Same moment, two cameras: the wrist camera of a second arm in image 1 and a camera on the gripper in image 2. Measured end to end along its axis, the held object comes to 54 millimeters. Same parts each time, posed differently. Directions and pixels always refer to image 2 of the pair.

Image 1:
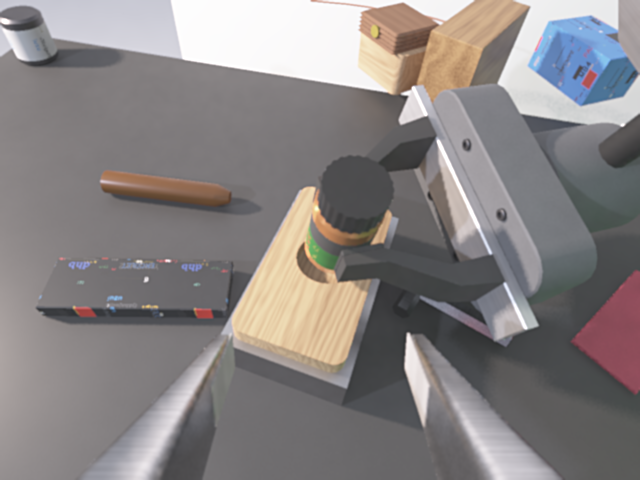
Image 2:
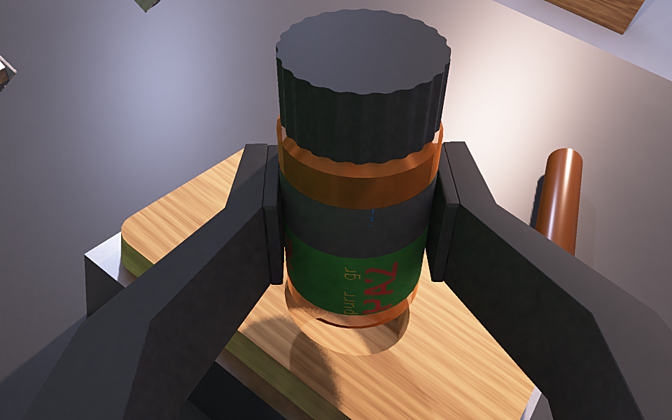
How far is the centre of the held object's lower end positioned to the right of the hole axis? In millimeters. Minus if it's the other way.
-0.7
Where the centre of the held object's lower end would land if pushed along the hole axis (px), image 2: (341, 306)

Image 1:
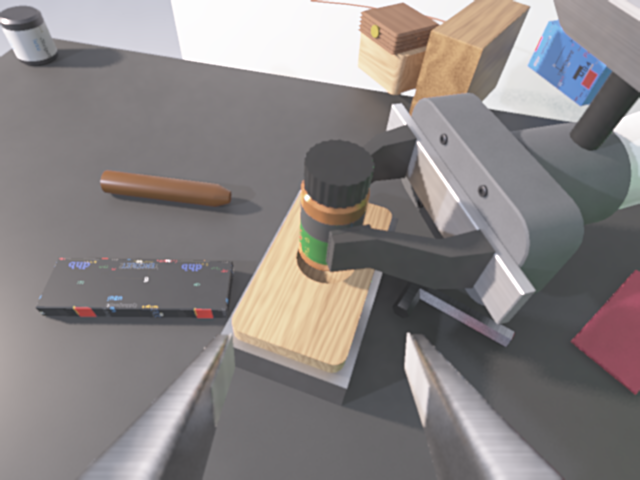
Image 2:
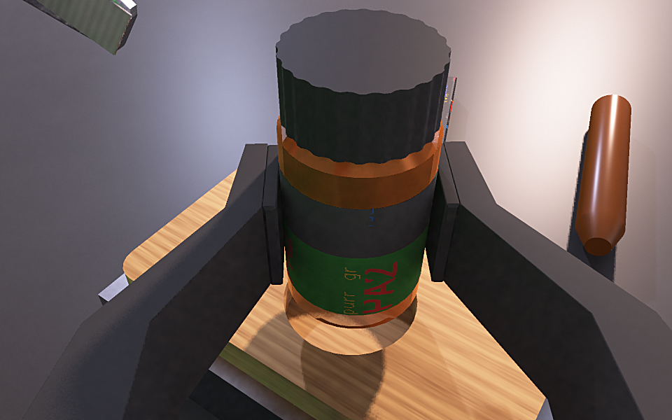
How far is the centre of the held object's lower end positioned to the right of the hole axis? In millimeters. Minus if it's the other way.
0.4
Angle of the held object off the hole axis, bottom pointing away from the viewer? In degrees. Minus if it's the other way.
0
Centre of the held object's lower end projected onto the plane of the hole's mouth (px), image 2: (352, 298)

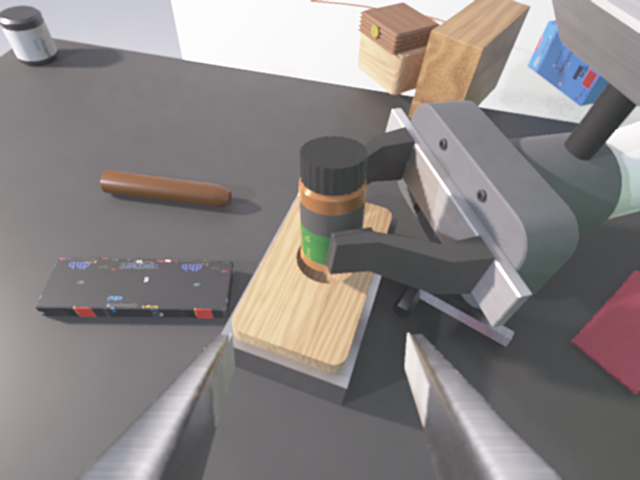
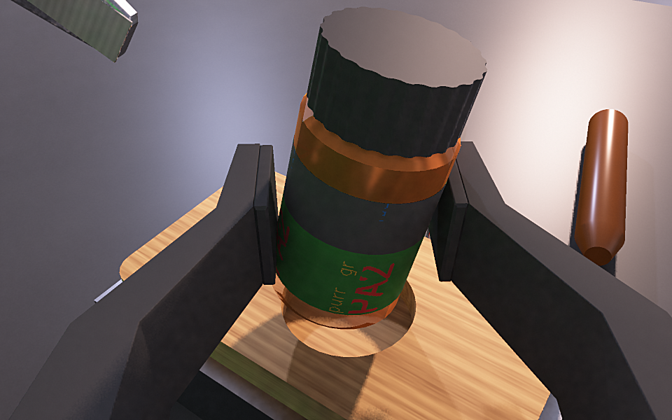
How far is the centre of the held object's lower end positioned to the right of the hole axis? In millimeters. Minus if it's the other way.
-3.3
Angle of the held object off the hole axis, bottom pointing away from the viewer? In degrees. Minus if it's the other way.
-1
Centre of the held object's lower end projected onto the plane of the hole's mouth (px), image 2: (333, 302)

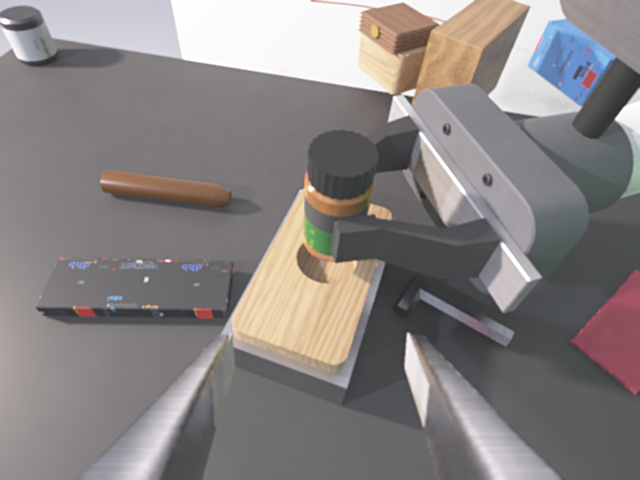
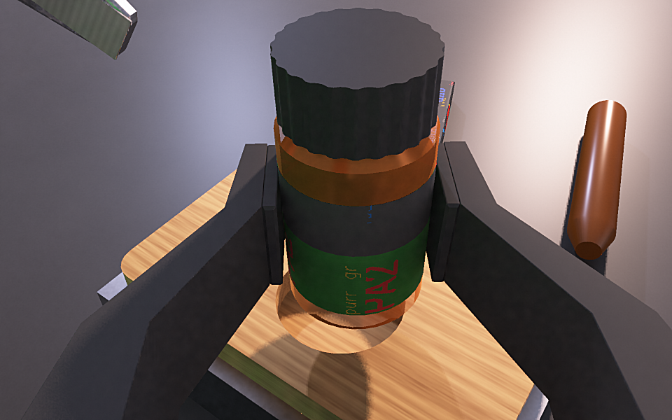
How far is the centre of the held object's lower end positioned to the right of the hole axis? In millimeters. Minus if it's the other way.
3.2
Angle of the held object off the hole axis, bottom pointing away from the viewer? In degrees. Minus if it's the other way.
-1
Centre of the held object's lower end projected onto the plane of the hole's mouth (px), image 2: (354, 308)

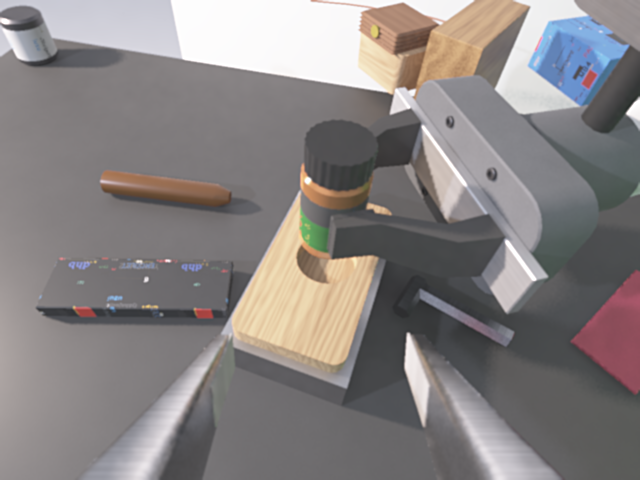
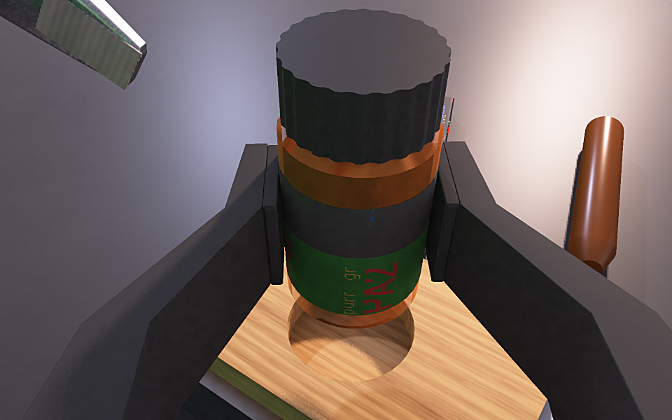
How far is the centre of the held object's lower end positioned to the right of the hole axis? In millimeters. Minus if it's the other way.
0.0
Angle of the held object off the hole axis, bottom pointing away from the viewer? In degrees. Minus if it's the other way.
0
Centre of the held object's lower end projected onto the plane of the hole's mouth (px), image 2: (350, 324)
